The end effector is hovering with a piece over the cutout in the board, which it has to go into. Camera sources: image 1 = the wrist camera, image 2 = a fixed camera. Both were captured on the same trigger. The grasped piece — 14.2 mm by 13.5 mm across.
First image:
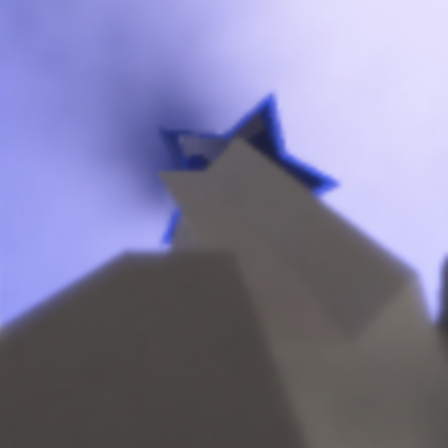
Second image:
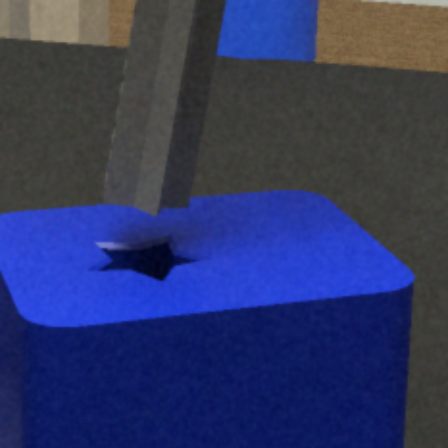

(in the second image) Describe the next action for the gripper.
Swing the piece's tail end 9° left and 2° toward the camera, pivoting on its tip. Turn it 4° clockwise, as seen from its tail end. Shift the piece 1 mm right and 3 mm toward the camera. Then guide it straight in.

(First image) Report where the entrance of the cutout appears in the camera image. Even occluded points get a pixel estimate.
(241, 185)

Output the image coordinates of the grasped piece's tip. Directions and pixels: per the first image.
(220, 208)

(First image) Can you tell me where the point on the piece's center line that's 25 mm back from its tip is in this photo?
(246, 242)

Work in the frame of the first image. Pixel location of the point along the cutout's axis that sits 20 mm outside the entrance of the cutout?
(262, 241)

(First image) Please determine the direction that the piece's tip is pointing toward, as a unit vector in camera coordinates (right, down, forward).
[-0.06, -0.09, 0.99]

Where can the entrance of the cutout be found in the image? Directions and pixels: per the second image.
(146, 256)

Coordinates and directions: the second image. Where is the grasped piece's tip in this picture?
(141, 201)

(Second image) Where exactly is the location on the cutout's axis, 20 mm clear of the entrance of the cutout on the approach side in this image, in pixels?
(147, 134)

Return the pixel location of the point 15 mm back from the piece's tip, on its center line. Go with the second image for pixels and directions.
(157, 109)

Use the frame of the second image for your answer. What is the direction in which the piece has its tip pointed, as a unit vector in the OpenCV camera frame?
[-0.19, 0.96, 0.19]

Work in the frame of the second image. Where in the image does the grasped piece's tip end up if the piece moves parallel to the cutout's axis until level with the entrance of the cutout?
(141, 250)

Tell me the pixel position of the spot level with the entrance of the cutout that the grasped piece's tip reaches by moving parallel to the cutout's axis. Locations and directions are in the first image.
(213, 187)
